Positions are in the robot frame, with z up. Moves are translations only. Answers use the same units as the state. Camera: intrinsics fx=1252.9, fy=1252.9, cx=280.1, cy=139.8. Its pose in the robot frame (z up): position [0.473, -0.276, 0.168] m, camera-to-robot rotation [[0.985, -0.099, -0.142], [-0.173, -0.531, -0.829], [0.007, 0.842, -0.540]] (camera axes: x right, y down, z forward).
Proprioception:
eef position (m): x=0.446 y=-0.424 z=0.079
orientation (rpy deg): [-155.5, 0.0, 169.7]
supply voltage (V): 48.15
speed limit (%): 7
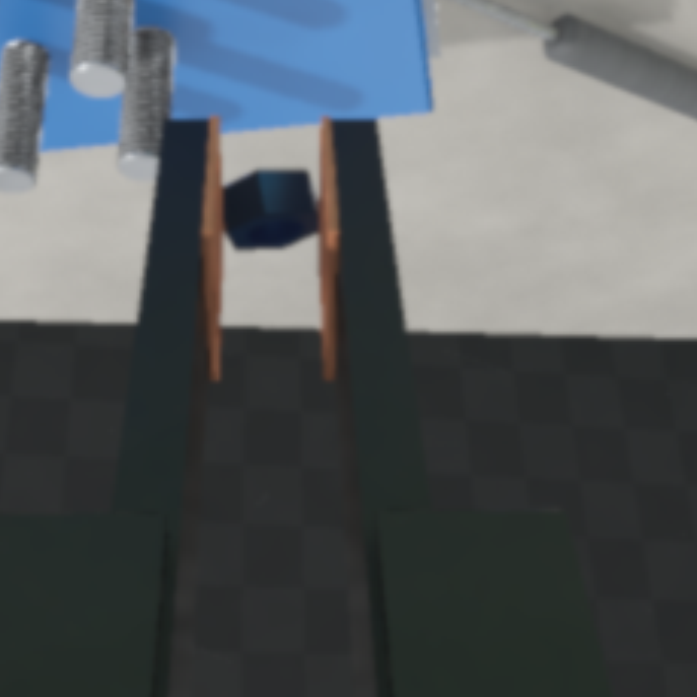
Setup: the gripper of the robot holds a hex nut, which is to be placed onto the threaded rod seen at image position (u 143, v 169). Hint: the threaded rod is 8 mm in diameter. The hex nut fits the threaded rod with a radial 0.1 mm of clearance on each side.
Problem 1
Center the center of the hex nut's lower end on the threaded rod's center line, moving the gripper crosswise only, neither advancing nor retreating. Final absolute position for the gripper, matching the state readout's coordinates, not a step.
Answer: x=0.426 y=-0.430 z=0.079
